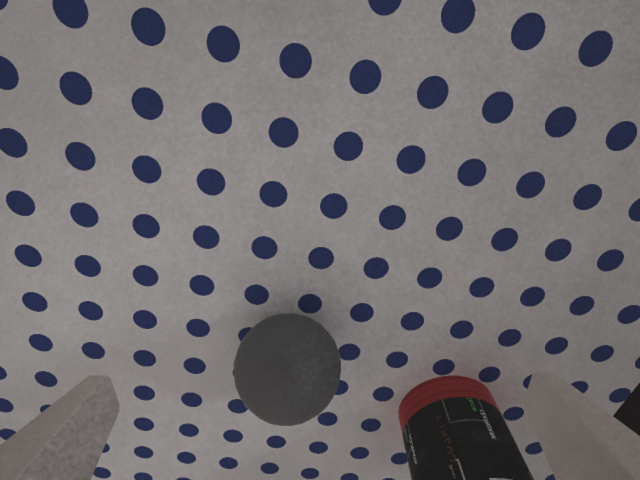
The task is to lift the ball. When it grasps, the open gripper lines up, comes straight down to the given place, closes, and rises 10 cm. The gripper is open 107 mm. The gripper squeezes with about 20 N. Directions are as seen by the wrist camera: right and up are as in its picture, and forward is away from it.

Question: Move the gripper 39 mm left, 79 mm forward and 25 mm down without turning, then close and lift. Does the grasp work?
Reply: Yes.

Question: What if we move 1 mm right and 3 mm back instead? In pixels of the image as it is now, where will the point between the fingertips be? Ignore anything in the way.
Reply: [324, 394]

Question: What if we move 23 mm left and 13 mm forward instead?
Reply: [241, 372]
